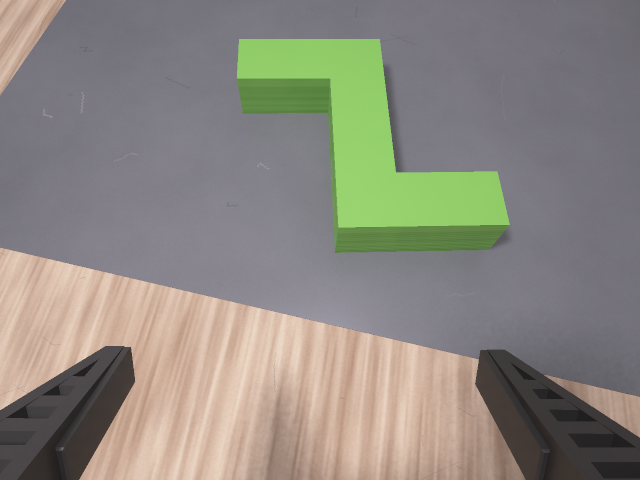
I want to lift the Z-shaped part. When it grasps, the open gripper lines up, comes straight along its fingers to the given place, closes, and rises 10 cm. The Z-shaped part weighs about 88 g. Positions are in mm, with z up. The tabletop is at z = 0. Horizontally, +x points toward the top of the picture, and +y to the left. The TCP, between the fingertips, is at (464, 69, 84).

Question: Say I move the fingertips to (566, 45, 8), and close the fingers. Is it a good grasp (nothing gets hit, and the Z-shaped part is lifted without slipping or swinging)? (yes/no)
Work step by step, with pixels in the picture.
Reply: Open fingertips: (285, 162) and (441, 165)
Their height above the table: 8 mm
Way in: a finger hits the Z-shaped part at (459, 185).
Answer: no
